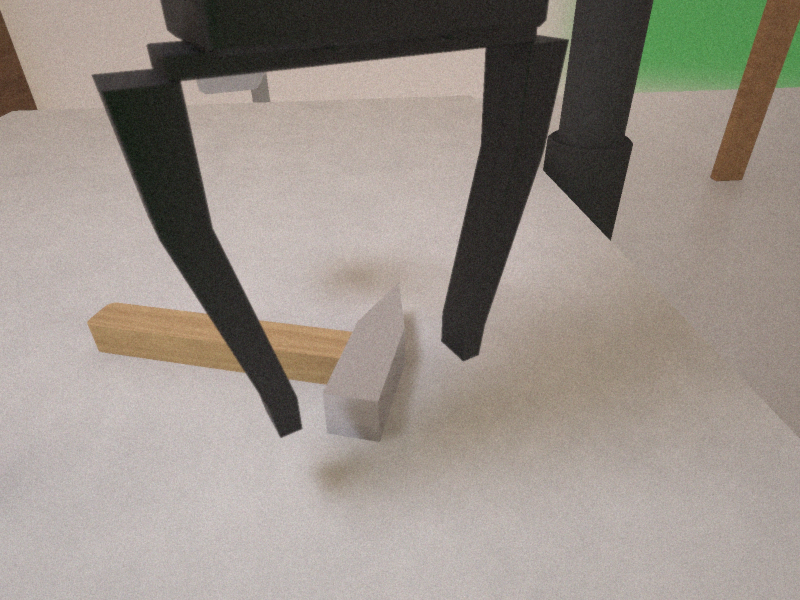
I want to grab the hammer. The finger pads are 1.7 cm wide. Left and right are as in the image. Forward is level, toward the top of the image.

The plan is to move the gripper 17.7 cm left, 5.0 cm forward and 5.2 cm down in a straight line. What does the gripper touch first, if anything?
The hammer
